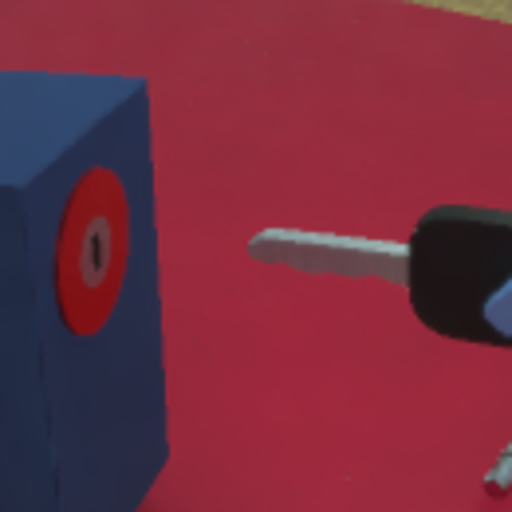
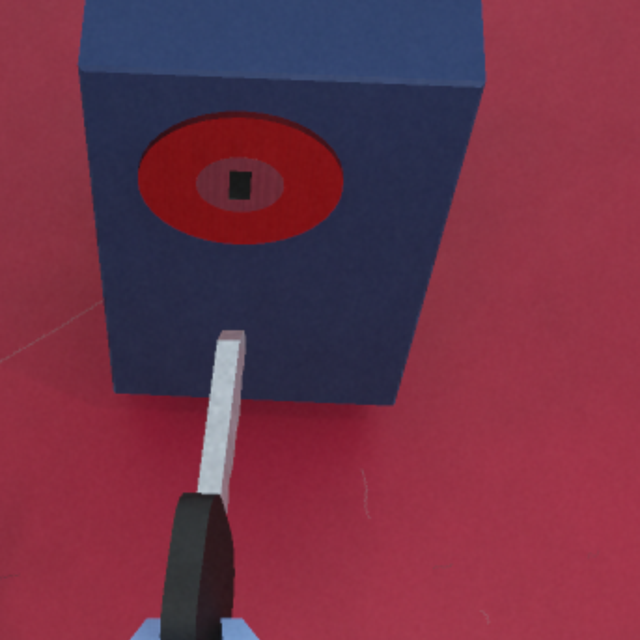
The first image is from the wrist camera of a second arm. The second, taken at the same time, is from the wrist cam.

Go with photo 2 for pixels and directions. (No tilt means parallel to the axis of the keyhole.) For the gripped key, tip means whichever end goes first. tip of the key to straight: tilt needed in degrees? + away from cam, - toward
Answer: -4°

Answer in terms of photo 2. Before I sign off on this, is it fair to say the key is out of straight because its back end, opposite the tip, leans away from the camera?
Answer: No

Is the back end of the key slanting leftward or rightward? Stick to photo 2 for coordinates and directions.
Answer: It slants leftward.

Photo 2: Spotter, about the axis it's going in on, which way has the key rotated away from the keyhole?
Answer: Counterclockwise

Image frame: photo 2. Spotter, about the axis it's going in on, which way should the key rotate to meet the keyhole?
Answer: Clockwise

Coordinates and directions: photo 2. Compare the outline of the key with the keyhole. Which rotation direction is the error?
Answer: Counterclockwise

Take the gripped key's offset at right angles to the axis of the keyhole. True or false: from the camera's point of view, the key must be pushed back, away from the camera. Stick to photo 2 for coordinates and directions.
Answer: True

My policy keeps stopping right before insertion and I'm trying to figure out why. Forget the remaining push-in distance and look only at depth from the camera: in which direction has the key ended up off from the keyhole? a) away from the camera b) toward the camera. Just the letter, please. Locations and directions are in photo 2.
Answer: b
